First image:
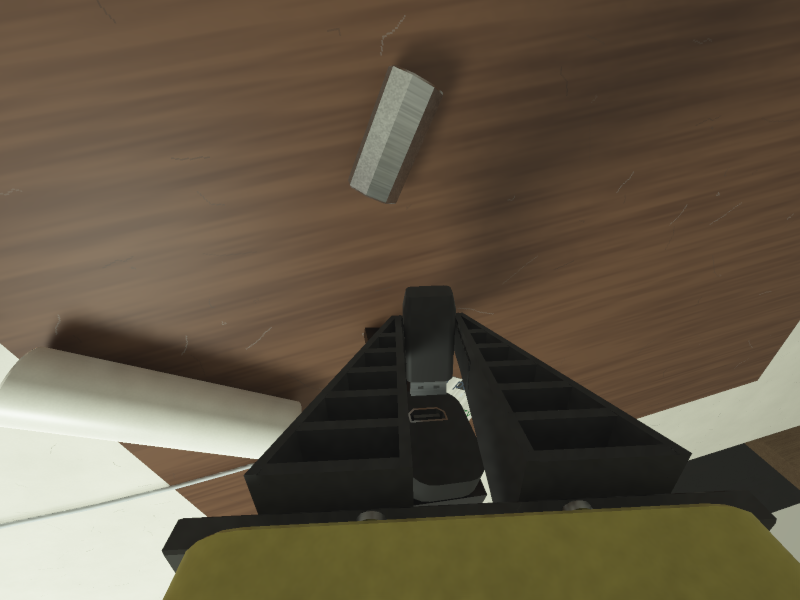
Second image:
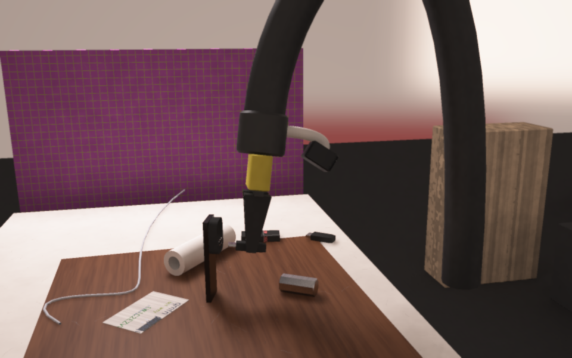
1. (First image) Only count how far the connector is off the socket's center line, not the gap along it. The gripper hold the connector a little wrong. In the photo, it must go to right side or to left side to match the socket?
Right side
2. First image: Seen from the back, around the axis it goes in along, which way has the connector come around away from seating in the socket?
Clockwise
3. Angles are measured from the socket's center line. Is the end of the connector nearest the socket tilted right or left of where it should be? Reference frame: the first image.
right
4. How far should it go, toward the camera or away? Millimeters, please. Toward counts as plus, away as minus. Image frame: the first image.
+3.2 mm
